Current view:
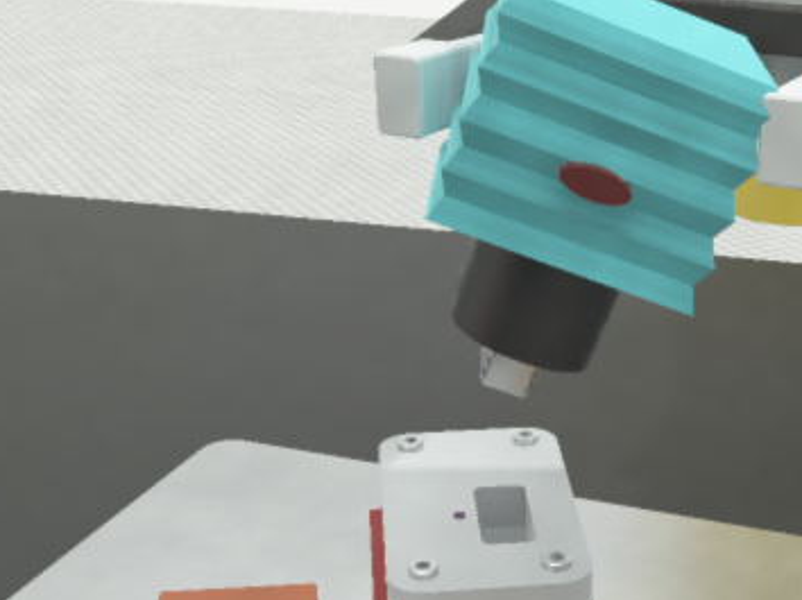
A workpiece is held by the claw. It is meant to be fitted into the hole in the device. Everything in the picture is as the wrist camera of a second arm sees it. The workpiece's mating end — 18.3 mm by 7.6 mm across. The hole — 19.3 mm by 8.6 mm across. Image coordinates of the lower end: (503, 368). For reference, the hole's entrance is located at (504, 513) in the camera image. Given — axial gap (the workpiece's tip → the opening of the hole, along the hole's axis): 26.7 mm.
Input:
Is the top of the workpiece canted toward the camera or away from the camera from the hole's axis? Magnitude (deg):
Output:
Away, 1 deg

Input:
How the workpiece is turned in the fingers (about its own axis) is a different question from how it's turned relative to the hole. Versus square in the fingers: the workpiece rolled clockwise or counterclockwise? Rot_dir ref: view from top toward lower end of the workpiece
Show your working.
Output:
Across its lower end, its midline runs from (480, 360) to (526, 376)
Square in the fingers, that would run from (484, 357) to (523, 379)
So it's rolled about 30° counterclockwise
Answer: Counterclockwise

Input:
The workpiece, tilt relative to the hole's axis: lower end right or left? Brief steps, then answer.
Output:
Lower end at (503, 368)
50 mm back along its center line: (626, 52)
If it were straight, that would be at (498, 29)
The difference has a component of 128.9 px right
At about 7.31 px/mm, that's 128.9 / 7.31 = 17.6 mm
Its top leans asin(17.6 / 50) = 21° that way, so its lower end points left
Answer: Left

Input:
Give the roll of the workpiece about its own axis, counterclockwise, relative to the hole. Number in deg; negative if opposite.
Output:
-7

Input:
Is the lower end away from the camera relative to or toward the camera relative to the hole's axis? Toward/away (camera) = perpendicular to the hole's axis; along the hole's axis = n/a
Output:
Toward

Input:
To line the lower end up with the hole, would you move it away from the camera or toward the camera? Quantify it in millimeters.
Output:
Away, 3.2 mm
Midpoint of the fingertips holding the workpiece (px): (581, 118)
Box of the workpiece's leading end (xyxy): [478, 339, 526, 399]
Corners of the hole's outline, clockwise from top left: (472, 487), (524, 484), (537, 541), (482, 545)
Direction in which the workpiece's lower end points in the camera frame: [-0.36, 0.84, 0.41]
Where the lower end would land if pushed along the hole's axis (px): (506, 523)
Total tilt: 21 deg
